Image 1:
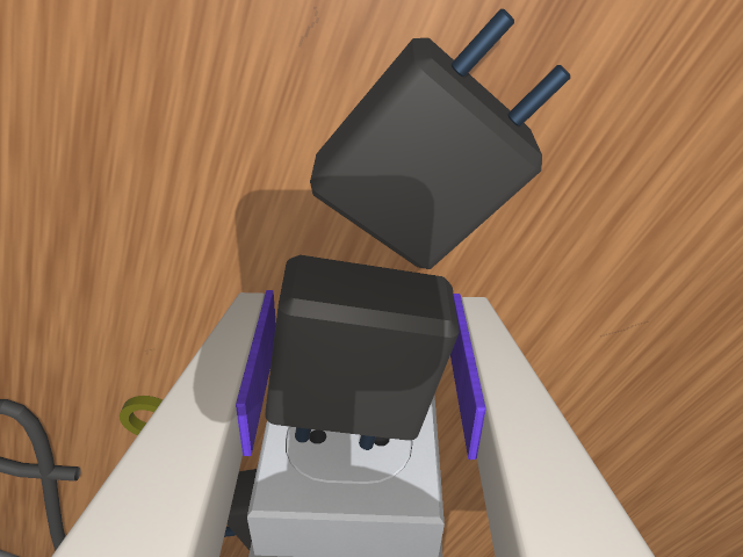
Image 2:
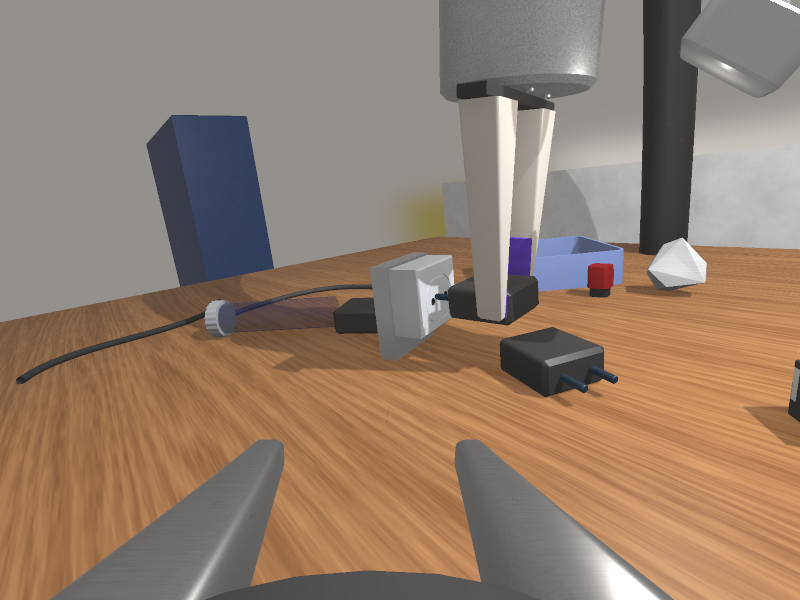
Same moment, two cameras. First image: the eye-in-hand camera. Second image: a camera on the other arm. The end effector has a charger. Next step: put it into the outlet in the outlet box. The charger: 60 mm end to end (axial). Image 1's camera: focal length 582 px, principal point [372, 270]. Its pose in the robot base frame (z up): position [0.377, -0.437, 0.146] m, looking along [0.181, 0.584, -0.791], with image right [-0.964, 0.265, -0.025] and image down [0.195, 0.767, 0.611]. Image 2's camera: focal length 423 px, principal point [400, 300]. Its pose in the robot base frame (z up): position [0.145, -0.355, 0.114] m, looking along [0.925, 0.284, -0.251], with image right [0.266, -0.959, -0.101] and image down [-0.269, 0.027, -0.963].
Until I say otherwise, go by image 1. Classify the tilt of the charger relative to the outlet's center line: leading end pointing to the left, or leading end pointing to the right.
Left
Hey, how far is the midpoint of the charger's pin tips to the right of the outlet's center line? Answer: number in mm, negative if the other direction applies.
-4.5
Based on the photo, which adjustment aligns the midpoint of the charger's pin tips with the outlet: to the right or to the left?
Right
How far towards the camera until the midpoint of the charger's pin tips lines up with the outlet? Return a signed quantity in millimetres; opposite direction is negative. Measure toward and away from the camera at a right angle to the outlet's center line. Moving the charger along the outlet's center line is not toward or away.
-2.5
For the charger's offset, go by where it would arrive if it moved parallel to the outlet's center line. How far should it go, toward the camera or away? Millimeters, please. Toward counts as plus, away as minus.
-2.5 mm
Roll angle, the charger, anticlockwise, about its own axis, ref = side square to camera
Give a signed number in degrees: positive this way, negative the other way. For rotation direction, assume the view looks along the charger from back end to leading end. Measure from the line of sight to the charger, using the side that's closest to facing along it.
9
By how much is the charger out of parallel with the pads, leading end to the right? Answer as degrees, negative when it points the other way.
-9
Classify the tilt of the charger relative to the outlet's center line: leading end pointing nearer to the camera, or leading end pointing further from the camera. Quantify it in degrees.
Further, 1 degree
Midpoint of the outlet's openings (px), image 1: [349, 437]
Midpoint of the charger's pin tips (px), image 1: [334, 441]
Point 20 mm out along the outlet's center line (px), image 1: [349, 393]
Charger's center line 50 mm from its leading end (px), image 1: [364, 319]
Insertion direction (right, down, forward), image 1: [-0.02, 0.79, 0.61]
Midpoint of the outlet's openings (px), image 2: [439, 298]
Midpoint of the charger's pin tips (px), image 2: [444, 292]
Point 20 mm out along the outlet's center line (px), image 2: [466, 299]
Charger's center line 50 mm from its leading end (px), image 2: [509, 298]
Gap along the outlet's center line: 2.0 mm
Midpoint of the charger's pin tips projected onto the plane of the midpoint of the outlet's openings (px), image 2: [441, 292]
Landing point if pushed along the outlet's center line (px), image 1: [334, 445]
